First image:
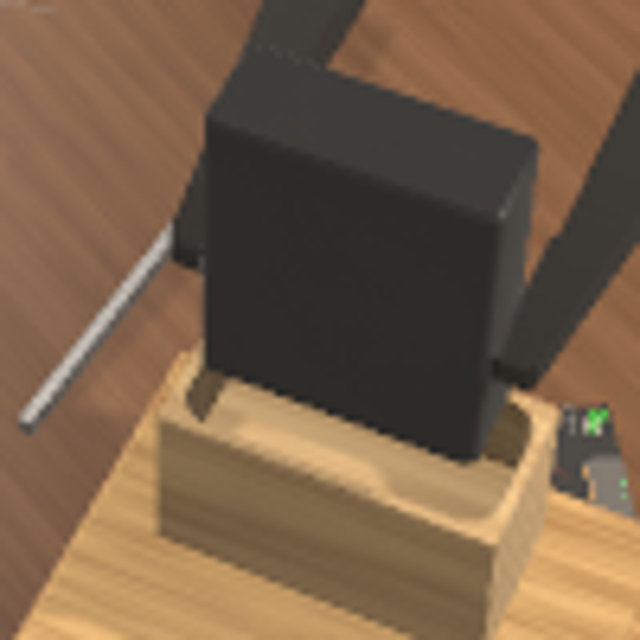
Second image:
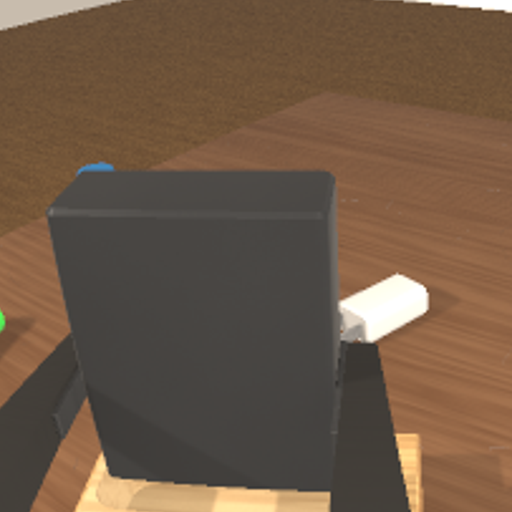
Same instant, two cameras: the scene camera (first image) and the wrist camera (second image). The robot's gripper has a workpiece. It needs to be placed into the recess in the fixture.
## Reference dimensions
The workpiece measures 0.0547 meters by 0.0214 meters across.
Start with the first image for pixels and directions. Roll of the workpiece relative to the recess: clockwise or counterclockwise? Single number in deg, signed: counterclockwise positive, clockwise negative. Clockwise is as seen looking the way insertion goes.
0

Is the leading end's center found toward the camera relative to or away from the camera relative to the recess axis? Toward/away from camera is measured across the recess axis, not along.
Away

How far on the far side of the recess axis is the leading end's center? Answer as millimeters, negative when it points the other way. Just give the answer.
2.2
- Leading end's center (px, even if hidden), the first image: [355, 378]
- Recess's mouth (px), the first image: [358, 412]
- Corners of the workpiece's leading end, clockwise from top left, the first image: [247, 294], [507, 388], [470, 466], [205, 367]
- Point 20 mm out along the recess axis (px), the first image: [363, 346]
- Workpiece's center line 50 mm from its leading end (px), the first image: [366, 202]
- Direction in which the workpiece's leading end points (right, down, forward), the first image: [0.03, 0.72, 0.70]
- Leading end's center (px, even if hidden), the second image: [227, 458]
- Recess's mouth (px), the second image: [225, 475]
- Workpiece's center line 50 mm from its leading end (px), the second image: [200, 276]
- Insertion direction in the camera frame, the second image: [0.00, 0.92, 0.38]
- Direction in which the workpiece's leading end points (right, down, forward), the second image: [0.00, 0.92, 0.39]
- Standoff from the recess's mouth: 7.5 mm
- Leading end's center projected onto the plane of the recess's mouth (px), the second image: [231, 480]
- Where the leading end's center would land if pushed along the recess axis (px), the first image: [354, 402]

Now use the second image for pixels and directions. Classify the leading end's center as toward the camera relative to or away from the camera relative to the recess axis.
Toward

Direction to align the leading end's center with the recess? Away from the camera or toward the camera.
Away
